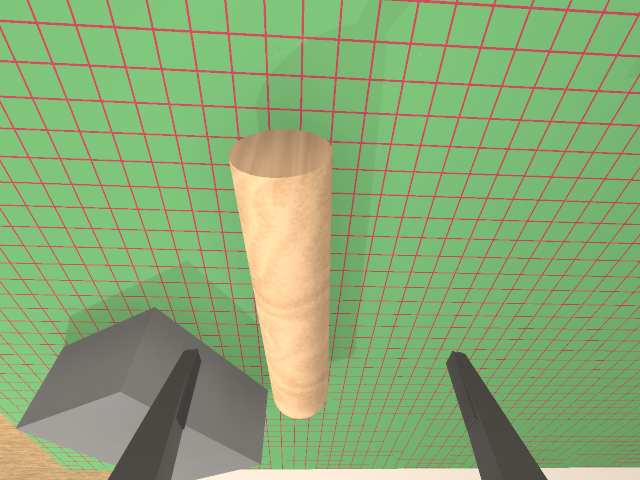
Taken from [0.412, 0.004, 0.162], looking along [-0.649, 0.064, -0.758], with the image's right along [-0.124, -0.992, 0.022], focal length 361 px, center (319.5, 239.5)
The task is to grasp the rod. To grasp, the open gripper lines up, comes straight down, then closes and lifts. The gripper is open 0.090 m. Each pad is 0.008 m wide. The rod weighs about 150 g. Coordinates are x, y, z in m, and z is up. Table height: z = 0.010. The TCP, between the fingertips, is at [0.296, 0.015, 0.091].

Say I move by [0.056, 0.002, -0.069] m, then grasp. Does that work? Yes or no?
No

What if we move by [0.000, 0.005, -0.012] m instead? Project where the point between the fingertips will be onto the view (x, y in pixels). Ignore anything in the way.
[312, 329]

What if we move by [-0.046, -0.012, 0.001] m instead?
[366, 412]

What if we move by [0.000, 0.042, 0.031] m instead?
[192, 460]

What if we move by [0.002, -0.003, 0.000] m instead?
[333, 351]
